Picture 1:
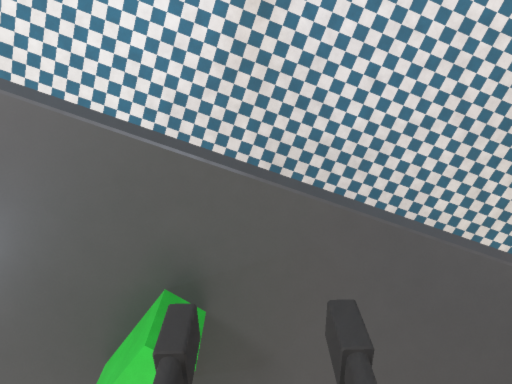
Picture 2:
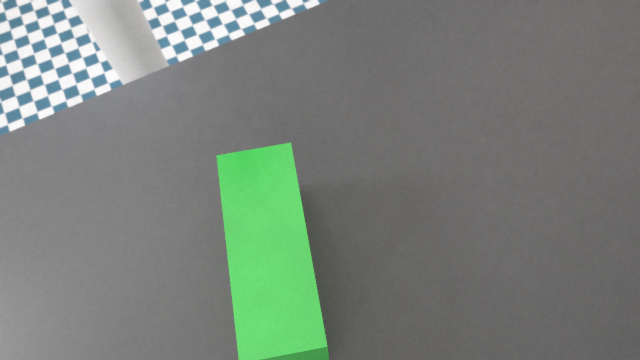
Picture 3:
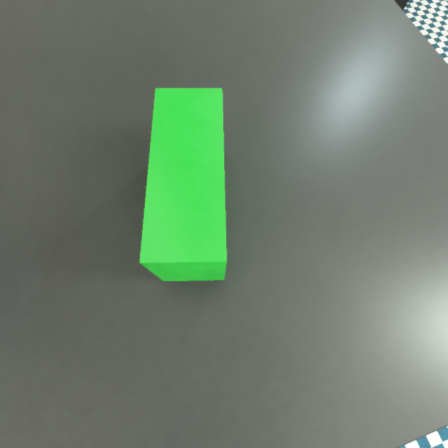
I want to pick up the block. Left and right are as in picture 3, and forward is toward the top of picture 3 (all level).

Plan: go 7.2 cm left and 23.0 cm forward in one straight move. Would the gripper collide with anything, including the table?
No.
